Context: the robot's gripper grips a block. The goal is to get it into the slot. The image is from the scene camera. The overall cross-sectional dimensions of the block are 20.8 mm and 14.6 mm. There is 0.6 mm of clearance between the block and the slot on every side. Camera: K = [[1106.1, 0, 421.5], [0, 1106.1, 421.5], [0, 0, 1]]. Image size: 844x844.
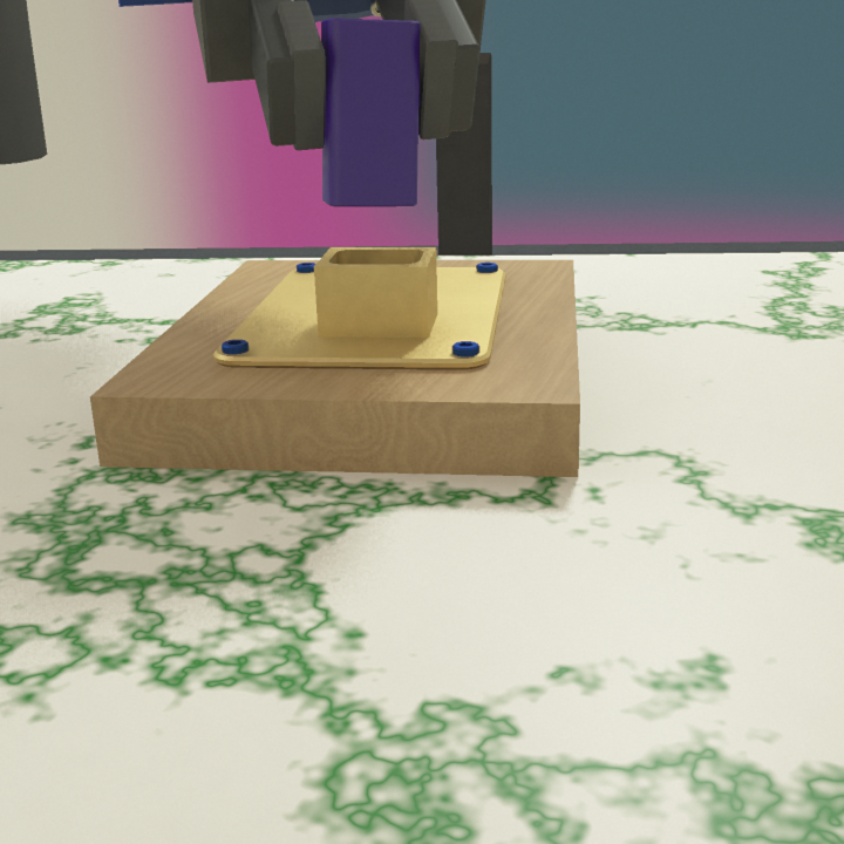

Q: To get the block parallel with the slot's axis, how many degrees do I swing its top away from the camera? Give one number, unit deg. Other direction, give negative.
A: -4
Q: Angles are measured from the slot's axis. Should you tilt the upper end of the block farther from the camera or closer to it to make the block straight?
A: closer
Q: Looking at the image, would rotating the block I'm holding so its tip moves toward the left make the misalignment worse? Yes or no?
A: Yes
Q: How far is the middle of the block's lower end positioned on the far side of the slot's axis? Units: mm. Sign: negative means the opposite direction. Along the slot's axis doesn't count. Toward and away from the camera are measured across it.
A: -4.3
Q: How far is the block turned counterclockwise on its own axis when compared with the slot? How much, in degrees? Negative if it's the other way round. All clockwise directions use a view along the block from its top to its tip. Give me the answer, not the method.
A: 20
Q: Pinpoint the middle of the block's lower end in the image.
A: (369, 203)
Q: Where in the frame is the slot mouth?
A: (376, 256)
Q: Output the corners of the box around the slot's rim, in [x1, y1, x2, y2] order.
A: [326, 249, 425, 264]
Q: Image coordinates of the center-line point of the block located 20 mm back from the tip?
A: (369, 115)
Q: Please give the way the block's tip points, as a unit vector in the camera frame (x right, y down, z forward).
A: [-0.02, 0.96, 0.29]
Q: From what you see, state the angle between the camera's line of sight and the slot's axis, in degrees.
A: 77
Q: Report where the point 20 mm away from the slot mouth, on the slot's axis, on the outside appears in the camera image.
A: (373, 172)
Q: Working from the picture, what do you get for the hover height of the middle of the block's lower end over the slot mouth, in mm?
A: 13.6
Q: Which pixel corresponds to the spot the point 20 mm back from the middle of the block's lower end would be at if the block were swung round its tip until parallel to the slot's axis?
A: (365, 115)
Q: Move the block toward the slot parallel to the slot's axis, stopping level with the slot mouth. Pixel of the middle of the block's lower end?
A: (371, 260)
